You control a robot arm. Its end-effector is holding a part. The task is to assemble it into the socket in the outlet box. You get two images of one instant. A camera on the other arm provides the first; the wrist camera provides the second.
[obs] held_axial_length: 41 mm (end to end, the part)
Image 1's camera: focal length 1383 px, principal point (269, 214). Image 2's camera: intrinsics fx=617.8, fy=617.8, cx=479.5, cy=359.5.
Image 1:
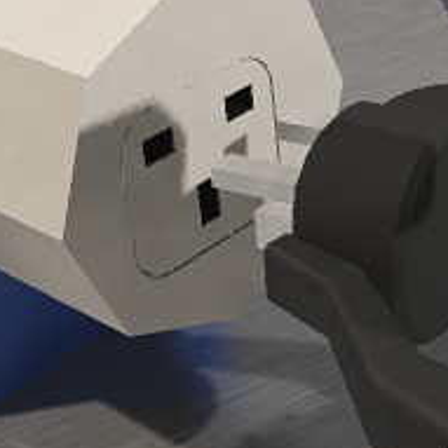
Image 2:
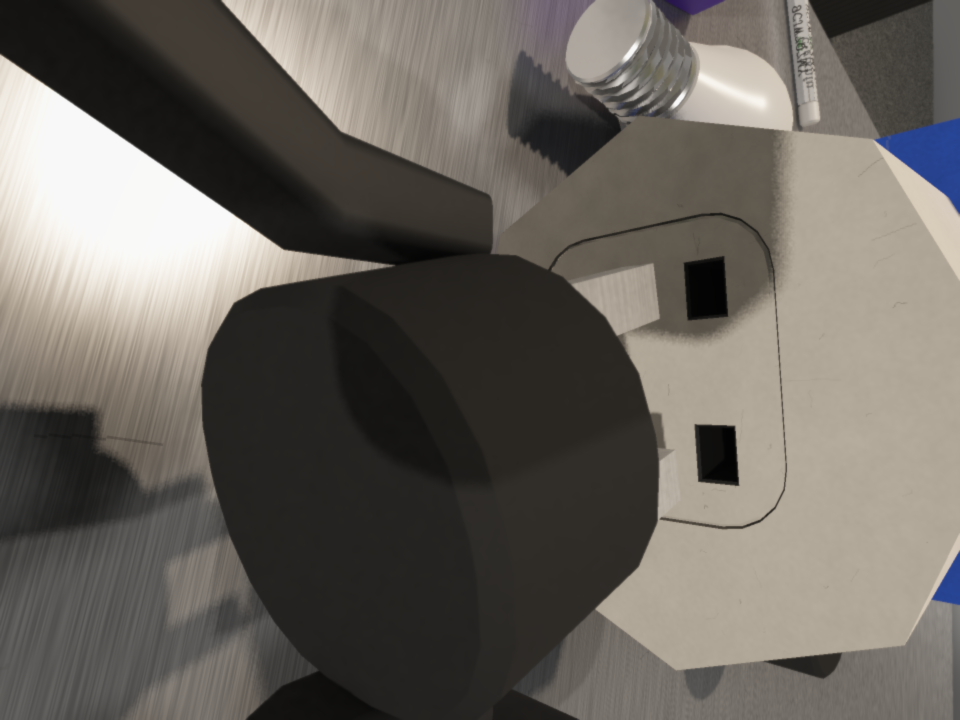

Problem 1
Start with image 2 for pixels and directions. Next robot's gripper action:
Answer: Swing the part's tail end 10 deg toward the top of the picture, pivoting on its leading end. Turn it 2 deg counterclockwise, as seen from its tail end. Move the part 0.9 mm to the near side. Then push it straight in.
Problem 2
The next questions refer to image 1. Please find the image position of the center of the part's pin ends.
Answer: (256, 190)
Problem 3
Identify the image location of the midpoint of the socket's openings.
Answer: (205, 167)
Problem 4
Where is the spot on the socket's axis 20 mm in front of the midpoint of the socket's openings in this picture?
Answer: (280, 196)
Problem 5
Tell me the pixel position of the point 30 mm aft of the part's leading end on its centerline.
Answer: (395, 221)
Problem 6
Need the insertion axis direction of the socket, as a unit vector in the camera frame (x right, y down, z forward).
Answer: [-0.73, -0.29, 0.62]
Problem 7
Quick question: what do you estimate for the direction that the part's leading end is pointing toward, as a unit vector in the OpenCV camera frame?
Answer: [-0.84, -0.20, 0.51]
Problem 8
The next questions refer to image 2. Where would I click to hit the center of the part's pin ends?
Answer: (586, 382)
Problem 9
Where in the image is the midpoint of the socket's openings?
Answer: (646, 373)
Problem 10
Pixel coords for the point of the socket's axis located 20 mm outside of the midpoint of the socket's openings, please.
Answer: (561, 385)
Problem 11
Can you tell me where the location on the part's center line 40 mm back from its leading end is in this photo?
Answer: (323, 505)
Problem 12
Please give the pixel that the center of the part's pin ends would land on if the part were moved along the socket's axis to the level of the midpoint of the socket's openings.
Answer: (641, 374)
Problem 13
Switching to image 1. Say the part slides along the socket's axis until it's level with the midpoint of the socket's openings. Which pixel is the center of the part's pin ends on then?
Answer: (206, 171)
